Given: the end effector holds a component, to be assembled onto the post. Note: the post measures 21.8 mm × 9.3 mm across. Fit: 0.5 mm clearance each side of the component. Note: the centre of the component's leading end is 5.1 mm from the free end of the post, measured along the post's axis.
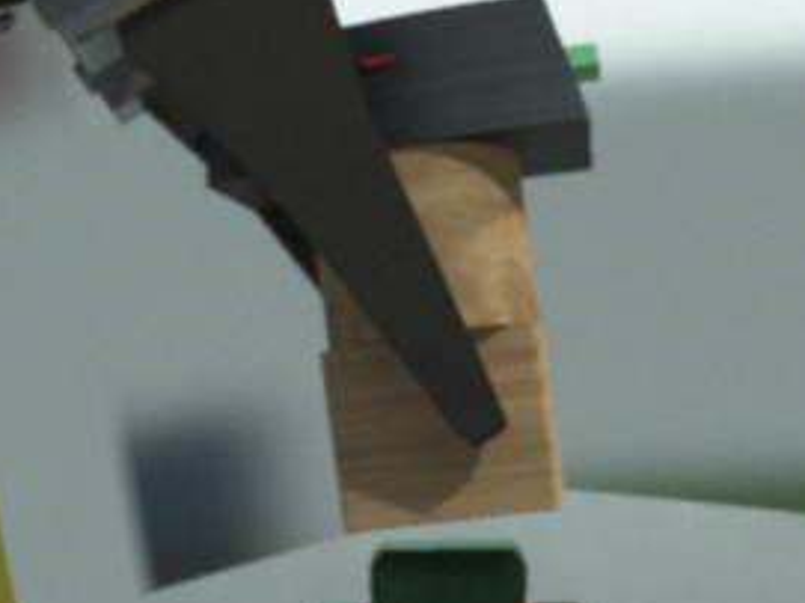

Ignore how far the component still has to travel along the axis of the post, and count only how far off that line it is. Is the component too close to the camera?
Yes.
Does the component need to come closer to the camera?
No.
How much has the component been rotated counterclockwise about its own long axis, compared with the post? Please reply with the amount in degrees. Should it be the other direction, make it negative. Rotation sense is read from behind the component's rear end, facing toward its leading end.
-8.3
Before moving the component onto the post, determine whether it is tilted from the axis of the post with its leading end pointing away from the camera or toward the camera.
toward
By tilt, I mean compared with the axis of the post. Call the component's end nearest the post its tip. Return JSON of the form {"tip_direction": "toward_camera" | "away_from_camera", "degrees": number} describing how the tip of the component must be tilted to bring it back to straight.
{"tip_direction": "away_from_camera", "degrees": 6.8}
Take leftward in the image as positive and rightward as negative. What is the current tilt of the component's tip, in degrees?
-6.5°
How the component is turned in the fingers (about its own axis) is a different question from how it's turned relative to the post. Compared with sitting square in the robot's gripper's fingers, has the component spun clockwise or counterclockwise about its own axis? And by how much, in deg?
clockwise, 20.9°
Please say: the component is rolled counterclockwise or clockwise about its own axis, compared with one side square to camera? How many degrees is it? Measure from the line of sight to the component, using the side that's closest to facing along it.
clockwise, 8.6°
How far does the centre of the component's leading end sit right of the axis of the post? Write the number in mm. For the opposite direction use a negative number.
1.6
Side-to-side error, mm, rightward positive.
1.6 mm
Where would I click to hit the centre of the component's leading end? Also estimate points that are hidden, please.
(458, 515)
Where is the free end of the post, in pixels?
(447, 544)
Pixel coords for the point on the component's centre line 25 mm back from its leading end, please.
(434, 334)
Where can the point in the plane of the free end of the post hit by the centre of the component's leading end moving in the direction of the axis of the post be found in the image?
(459, 551)
